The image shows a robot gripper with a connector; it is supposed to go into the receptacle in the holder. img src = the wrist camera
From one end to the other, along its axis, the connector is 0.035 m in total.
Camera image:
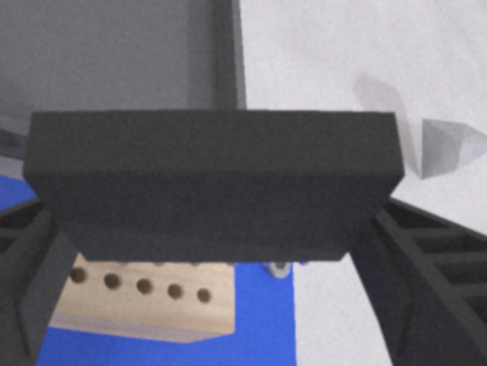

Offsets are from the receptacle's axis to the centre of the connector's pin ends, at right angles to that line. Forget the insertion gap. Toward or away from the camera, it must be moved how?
Toward the camera

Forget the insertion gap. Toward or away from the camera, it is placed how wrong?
Too far away from the camera

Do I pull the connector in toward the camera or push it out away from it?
Pull it in toward the camera, 10 mm.

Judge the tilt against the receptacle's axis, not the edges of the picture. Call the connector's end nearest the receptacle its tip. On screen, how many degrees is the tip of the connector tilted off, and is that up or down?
15°, down

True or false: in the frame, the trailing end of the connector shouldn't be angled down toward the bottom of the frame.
False

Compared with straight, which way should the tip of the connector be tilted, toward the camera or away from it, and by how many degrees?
Toward the camera, 30°
